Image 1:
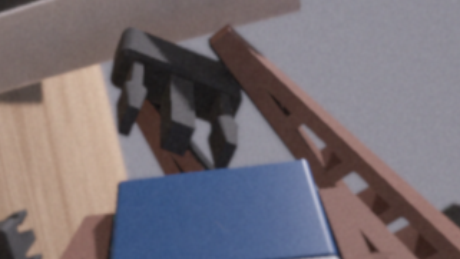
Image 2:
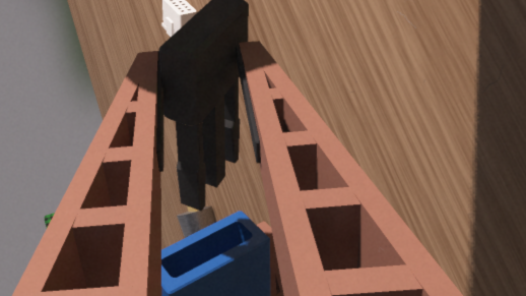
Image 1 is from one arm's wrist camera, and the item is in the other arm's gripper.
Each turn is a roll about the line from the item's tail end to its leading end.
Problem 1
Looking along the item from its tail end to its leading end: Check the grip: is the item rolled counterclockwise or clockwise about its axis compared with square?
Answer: Clockwise
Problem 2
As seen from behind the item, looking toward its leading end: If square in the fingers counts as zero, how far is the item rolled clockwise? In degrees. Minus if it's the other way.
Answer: 31
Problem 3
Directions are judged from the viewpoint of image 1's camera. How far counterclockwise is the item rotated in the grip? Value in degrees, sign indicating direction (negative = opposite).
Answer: 31
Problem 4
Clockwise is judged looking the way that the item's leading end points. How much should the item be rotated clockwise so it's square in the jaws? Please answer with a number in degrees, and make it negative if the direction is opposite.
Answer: -31
